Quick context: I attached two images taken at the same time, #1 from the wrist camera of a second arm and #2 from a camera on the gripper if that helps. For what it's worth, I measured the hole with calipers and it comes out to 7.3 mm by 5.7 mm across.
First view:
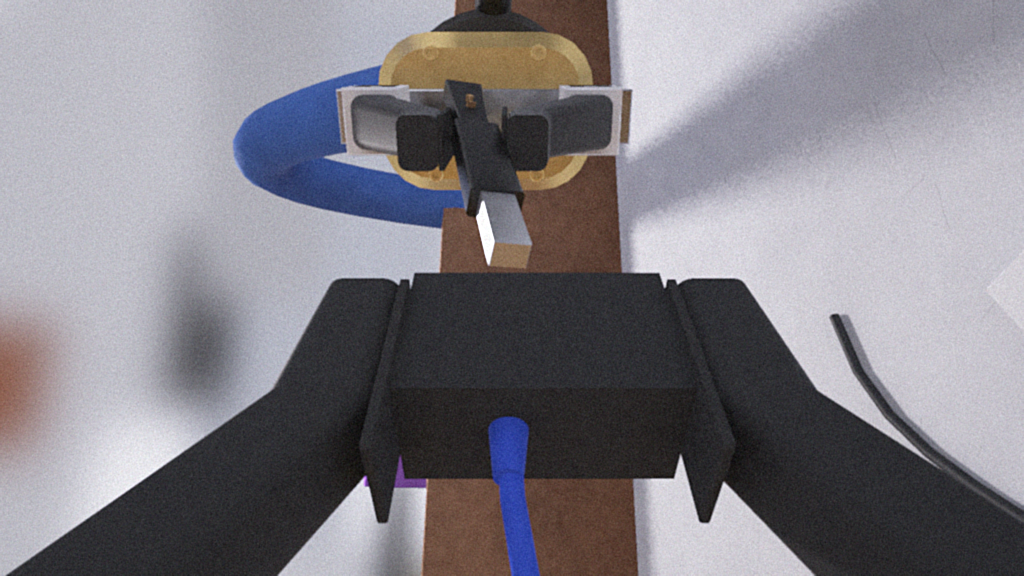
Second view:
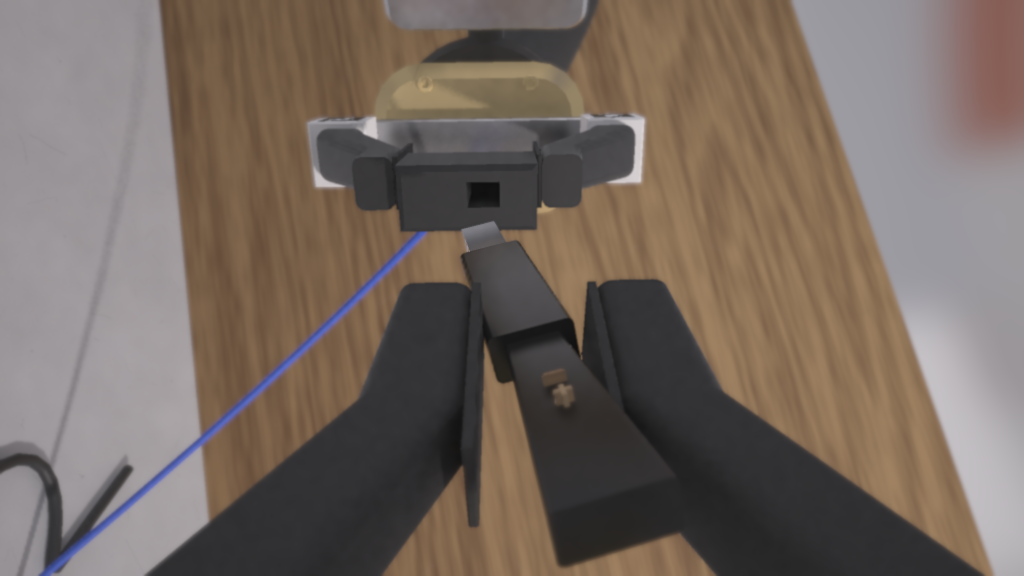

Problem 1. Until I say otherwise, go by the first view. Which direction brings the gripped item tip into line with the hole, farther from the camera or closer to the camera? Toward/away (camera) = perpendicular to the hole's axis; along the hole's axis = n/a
Closer
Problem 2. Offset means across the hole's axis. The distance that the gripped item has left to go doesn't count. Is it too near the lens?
No
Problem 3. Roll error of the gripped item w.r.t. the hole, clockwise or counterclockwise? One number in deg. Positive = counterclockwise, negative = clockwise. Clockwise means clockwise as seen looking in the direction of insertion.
+11
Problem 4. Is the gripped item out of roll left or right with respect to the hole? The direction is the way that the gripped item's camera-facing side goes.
Right
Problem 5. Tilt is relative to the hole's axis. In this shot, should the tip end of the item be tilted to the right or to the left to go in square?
It should be tilted to the left.
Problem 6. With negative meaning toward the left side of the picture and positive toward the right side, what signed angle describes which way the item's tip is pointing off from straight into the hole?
+9°
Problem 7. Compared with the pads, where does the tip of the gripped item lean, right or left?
Right
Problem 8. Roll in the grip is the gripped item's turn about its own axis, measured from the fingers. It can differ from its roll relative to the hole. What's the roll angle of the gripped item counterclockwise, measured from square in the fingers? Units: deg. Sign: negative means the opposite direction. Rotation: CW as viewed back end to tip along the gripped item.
+11
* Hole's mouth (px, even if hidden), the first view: x=509, y=306
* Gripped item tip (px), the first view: x=510, y=255
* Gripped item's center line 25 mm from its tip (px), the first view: x=489, y=185
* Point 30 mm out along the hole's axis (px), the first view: x=509, y=198
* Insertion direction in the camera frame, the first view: [0.00, 0.60, -0.80]
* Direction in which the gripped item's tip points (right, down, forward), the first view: [0.16, 0.59, -0.79]
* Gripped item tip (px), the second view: x=480, y=236
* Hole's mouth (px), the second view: x=483, y=194
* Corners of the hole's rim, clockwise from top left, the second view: x=466, y=182, x=499, y=181, x=500, y=207, x=467, y=207
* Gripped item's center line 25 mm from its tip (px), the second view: x=500, y=278
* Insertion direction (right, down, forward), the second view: [-0.01, -0.35, 0.94]
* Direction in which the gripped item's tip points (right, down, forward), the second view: [-0.17, -0.34, 0.92]
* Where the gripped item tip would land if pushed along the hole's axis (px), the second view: x=483, y=214
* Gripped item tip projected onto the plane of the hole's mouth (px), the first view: x=510, y=330
